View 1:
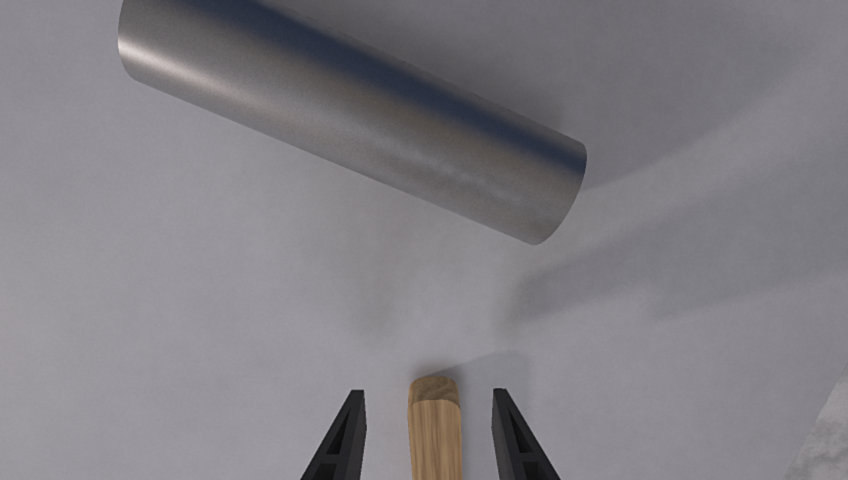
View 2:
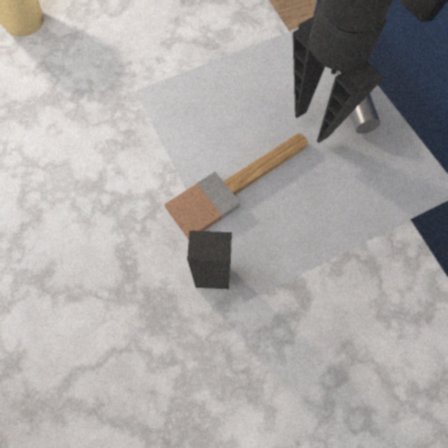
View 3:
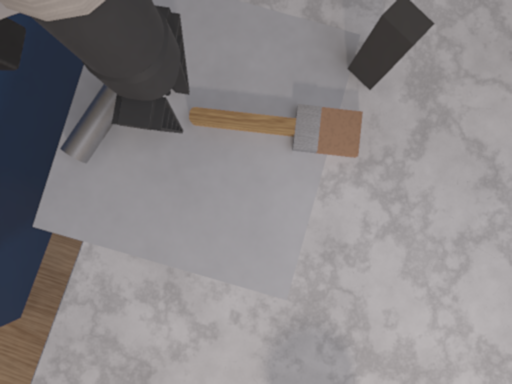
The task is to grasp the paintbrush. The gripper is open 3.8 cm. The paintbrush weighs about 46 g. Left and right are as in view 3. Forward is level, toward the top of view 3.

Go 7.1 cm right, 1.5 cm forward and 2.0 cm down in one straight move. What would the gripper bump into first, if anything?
The paintbrush
